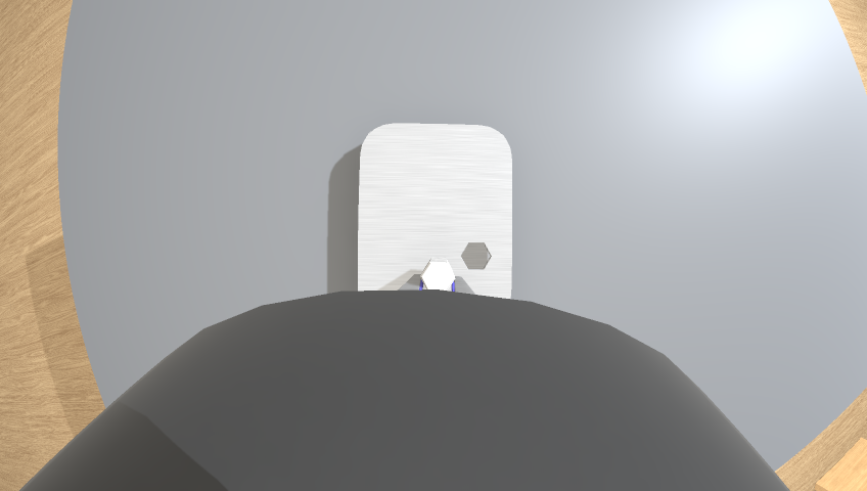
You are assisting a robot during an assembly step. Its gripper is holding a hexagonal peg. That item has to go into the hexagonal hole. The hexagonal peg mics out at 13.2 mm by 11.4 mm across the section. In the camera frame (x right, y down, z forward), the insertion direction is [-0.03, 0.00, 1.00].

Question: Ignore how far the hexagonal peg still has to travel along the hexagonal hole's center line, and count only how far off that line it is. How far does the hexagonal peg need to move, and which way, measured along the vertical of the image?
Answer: 6 mm toward the top
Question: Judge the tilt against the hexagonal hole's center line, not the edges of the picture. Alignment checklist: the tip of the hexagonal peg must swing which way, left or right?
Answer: left
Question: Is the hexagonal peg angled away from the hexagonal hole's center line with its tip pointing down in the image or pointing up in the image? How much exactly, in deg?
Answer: Up, 1°
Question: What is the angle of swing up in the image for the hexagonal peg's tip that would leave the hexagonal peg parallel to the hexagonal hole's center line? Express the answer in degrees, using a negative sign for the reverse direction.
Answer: -1
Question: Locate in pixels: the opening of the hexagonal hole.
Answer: [476, 256]
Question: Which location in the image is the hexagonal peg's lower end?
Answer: [438, 269]
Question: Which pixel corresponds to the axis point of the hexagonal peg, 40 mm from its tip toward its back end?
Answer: [437, 277]
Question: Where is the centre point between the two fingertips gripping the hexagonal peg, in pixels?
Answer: [437, 278]
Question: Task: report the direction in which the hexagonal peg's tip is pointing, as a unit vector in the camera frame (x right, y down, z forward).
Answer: [0.02, -0.02, 1.00]
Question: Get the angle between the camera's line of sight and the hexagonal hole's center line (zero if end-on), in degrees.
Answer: 8°
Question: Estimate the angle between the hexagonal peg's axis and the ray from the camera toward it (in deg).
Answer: 5°
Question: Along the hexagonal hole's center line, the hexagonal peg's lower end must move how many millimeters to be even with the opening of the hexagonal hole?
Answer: Hard to tell from nearly end-on: roughly 3 to 23 mm. A look from the side would settle it.
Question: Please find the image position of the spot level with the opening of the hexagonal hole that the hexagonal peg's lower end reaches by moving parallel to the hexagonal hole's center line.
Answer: [437, 268]
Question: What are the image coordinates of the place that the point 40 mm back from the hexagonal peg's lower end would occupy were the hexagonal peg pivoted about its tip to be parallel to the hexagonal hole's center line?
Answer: [442, 275]
